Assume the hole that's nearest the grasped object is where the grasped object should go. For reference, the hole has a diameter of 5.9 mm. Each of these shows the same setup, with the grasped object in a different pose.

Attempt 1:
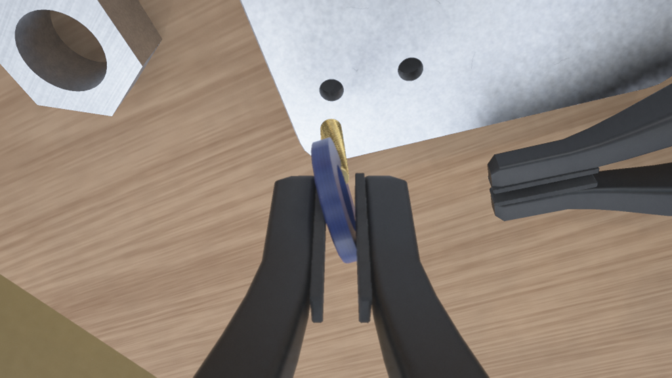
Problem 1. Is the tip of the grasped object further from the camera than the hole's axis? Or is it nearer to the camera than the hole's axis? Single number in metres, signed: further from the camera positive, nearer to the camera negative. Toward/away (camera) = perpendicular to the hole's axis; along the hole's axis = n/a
0.0031
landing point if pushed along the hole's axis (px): (331, 101)

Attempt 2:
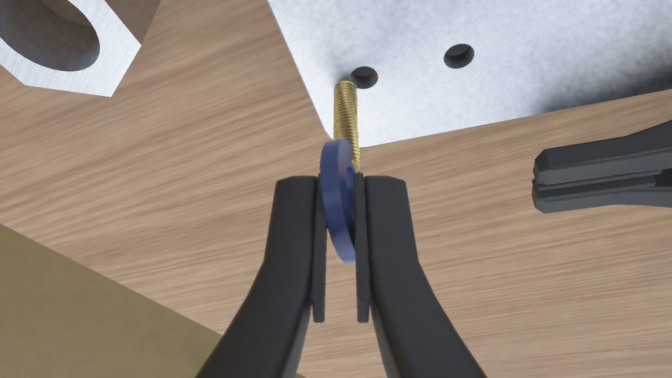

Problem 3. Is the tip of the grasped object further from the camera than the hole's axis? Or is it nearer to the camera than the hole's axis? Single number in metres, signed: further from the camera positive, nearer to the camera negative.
0.0026
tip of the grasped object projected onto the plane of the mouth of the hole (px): (345, 88)
